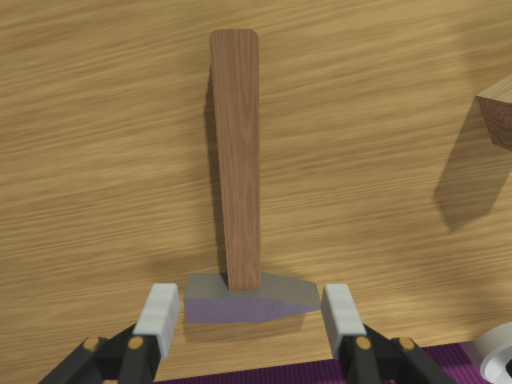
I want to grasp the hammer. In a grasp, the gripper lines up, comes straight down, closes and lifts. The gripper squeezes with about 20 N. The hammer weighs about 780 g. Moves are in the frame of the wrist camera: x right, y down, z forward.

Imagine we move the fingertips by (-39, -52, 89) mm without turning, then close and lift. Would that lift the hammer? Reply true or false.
false
